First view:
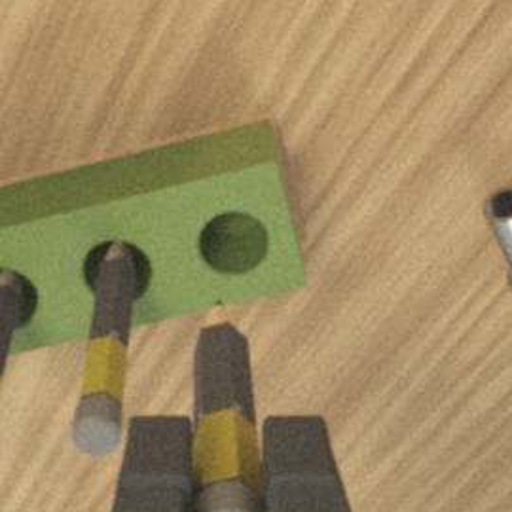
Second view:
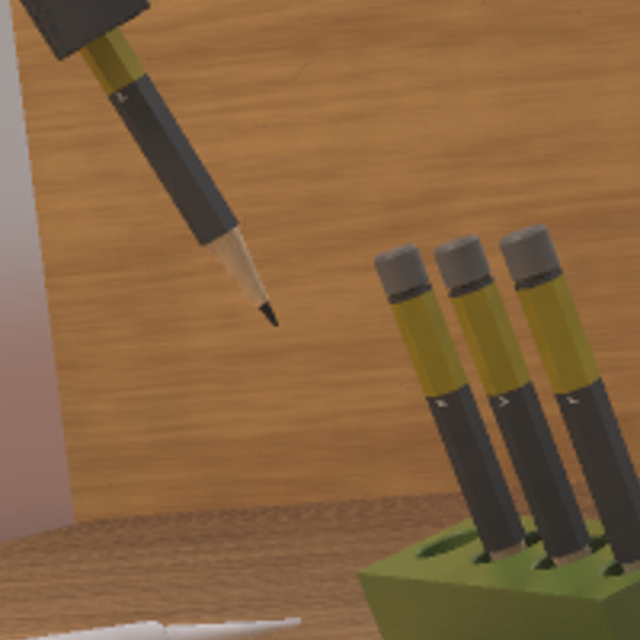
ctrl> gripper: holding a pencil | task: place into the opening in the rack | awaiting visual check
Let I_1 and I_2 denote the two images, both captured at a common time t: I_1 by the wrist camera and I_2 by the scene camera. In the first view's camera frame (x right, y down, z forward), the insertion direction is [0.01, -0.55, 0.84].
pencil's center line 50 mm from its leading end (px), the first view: (223, 399)
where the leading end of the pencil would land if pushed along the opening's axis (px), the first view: (217, 172)
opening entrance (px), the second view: (449, 542)
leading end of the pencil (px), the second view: (276, 326)

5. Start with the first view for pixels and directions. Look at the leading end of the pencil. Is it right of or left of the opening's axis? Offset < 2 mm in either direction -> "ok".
left

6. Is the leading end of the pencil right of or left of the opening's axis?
left
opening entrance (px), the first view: (233, 244)
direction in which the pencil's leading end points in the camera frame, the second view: [0.48, 0.82, 0.32]
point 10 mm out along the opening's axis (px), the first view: (234, 262)
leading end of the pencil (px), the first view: (218, 302)
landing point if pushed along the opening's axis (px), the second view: (377, 576)
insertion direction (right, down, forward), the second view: [0.33, 0.90, 0.30]

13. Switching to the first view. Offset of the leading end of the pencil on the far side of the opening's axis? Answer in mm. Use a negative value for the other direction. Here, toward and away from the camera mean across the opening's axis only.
-20.6
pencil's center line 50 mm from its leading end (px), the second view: (162, 141)

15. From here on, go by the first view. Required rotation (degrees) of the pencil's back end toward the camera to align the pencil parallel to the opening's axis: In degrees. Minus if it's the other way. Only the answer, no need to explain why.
-10
